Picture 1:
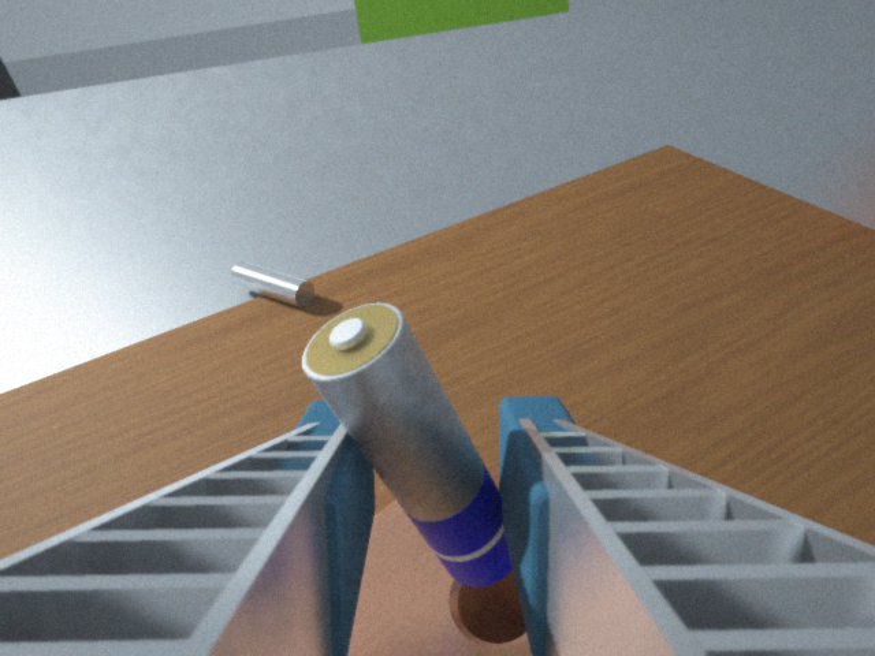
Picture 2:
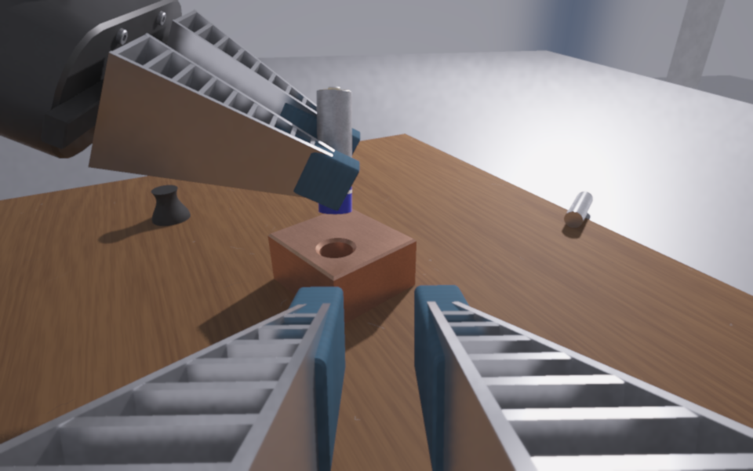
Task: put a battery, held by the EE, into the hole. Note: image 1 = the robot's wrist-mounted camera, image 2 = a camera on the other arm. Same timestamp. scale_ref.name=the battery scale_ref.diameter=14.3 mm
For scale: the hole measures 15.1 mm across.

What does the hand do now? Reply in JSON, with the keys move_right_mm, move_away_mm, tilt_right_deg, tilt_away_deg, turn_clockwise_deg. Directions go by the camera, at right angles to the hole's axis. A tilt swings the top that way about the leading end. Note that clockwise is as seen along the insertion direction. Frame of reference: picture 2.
{"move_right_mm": -0.5, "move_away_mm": -1.3, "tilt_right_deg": -3, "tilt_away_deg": -15, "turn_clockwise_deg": 0}
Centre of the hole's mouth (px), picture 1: [496, 598]
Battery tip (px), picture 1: [483, 548]
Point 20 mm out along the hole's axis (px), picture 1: [490, 539]
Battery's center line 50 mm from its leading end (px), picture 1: [350, 337]
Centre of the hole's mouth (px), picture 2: [336, 247]
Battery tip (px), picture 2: [335, 212]
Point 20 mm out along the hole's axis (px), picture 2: [333, 206]
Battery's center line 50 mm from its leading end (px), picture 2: [334, 90]
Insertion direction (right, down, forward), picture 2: [0.01, 0.88, 0.48]
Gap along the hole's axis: 0.017 m
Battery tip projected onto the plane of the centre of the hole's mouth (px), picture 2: [337, 246]
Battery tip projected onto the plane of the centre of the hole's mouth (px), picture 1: [489, 597]
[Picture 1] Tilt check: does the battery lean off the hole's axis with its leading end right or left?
Right
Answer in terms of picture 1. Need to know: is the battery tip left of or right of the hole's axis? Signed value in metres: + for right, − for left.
-0.001
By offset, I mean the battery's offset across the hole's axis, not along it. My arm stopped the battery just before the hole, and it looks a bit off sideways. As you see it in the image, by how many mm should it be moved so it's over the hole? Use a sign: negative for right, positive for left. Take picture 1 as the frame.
-1 mm
